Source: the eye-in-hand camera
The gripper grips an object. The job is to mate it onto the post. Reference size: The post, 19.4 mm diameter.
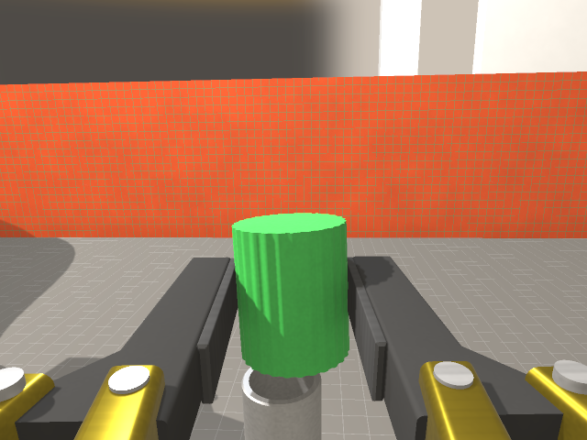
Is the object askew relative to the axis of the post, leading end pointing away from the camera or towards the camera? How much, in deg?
towards, 4°

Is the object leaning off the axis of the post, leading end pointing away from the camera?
no
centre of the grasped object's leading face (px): x=295, y=348

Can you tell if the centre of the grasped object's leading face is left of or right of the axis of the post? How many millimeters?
right, 3.5 mm

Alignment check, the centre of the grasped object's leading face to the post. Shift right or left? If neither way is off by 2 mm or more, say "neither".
left
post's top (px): x=281, y=378
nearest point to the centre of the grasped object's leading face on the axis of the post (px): x=280, y=348

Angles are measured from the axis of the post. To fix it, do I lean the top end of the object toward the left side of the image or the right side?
Right side

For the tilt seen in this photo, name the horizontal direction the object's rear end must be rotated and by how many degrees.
Right, 2°
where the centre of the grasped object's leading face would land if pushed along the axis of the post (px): x=296, y=377
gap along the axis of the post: 8.1 mm
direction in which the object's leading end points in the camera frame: [0.05, 0.98, 0.18]
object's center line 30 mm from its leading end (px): x=289, y=224
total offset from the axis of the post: 3.5 mm
